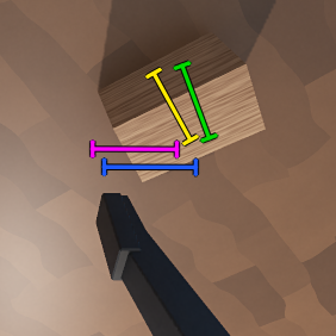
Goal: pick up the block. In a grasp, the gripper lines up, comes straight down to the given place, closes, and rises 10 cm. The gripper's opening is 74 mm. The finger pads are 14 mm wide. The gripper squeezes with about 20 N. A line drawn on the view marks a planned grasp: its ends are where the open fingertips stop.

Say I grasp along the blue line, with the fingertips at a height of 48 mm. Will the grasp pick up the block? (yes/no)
no
